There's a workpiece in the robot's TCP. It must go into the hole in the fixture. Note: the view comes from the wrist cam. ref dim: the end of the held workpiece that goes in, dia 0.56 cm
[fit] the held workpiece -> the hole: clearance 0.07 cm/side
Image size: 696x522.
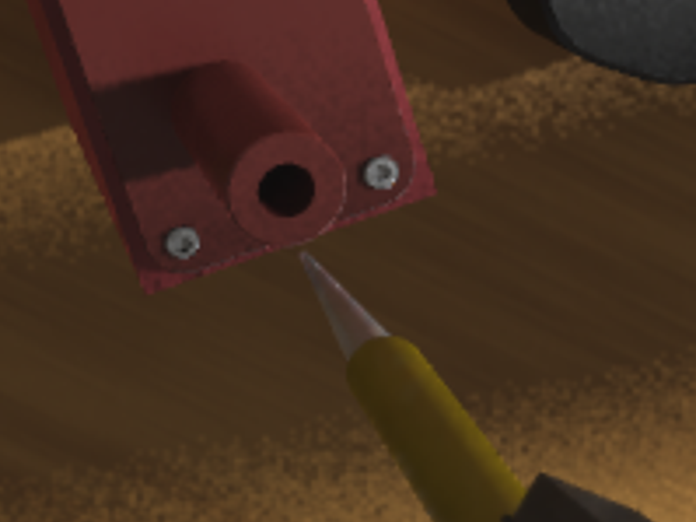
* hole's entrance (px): x=286, y=190
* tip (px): x=304, y=255
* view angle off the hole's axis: 18°
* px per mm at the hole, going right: 8.2
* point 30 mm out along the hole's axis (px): x=339, y=257
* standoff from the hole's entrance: 14.2 mm
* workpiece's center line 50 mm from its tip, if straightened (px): x=412, y=401
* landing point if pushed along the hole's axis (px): x=280, y=224
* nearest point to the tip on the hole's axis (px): x=310, y=220
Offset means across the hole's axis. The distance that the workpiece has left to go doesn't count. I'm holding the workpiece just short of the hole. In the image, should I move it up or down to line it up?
up
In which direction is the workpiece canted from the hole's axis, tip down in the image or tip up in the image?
down
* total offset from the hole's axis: 4.3 mm
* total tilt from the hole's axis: 3°
